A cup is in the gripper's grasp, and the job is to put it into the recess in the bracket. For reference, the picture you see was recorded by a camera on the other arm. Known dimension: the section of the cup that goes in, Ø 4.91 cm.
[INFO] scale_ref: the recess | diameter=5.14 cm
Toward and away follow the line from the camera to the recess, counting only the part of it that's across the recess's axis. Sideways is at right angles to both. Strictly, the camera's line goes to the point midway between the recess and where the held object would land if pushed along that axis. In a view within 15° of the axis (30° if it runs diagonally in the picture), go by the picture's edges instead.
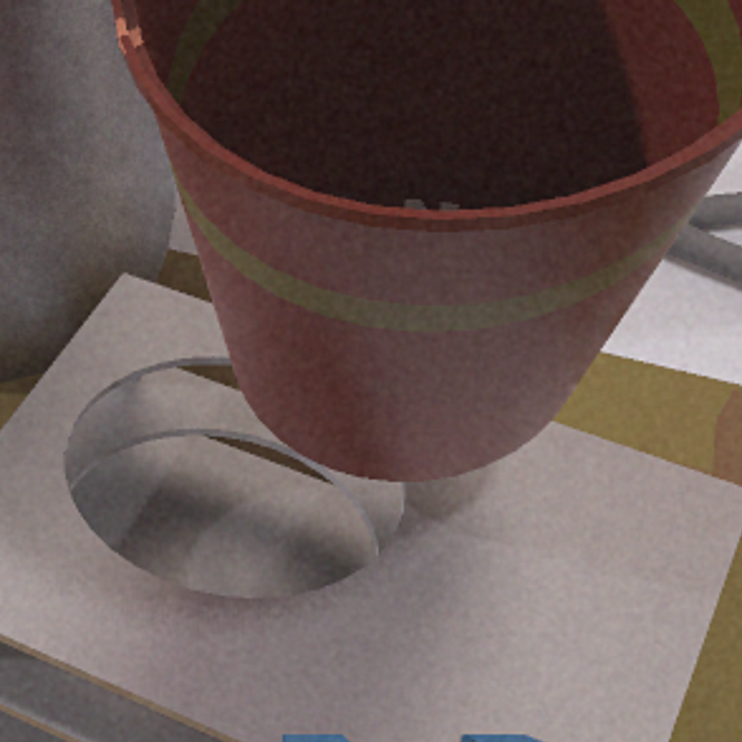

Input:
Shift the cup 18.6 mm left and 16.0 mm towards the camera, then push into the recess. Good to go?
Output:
Not yet. Tilt the cup's rear end 6° right and 17° away from the camera, pivoting on its bottom. Then make that move, and slide it straight in.

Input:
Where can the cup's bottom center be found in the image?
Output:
(403, 334)

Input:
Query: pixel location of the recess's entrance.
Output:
(232, 469)

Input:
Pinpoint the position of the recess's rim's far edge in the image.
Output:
(266, 362)

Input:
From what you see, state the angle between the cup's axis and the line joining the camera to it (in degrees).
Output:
34°

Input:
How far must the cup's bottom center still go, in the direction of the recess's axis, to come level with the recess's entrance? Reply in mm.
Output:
18.8 mm

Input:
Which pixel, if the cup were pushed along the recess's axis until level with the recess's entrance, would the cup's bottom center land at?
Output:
(372, 427)

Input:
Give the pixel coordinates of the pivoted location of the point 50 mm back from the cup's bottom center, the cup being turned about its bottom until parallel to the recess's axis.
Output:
(506, 16)
